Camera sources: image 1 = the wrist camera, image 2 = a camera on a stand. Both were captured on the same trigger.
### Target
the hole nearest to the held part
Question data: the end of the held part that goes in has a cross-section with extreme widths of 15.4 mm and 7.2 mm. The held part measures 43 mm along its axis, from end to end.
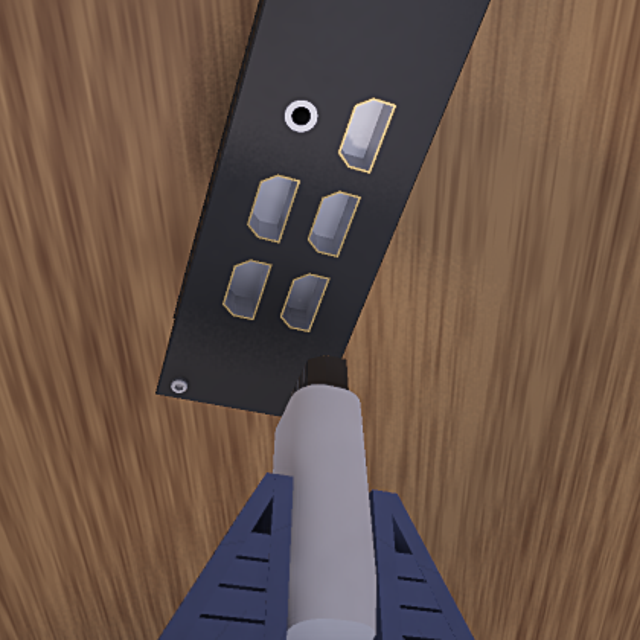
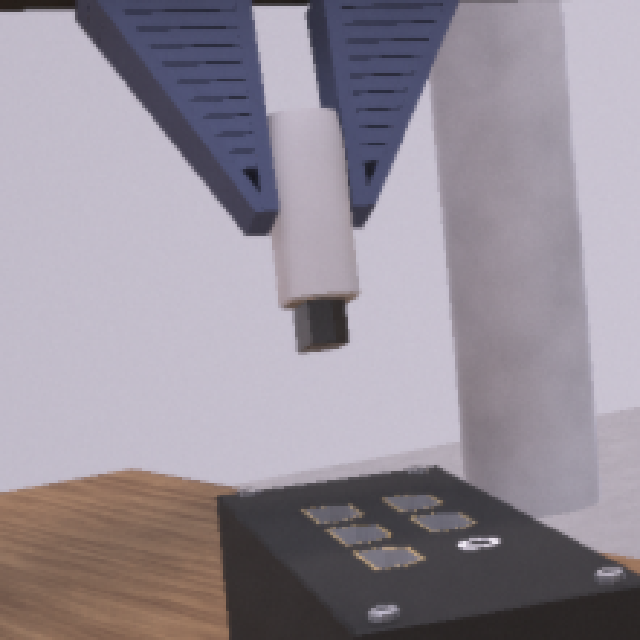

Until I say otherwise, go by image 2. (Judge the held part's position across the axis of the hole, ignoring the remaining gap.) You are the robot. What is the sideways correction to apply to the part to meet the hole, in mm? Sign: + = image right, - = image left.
-0.9 mm
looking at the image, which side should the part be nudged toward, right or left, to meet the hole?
left
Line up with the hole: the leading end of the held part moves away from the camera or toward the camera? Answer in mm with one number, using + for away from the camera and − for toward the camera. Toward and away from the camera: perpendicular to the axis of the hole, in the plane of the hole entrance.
3.5
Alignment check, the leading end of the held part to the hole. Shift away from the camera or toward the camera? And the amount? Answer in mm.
Away, 3.5 mm
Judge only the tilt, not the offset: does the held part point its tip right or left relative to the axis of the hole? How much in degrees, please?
Right, 1°
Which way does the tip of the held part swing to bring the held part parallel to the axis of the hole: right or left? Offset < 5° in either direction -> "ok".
ok
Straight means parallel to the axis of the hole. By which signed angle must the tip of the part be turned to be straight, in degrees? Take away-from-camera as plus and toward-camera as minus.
+10°
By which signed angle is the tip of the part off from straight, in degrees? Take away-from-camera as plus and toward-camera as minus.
-10°
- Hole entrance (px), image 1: [303, 302]
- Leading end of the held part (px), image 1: [316, 379]
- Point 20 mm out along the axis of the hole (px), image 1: [308, 354]
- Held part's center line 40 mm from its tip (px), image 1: [320, 617]
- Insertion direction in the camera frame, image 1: [-0.08, -0.39, 0.92]
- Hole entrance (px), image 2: [333, 513]
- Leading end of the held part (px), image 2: [324, 347]
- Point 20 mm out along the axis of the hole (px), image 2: [324, 408]
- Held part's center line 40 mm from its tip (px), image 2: [301, 135]
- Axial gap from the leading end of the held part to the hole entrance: 31.8 mm
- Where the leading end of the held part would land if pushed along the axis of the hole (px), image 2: [339, 516]
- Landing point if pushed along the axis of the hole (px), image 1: [306, 290]
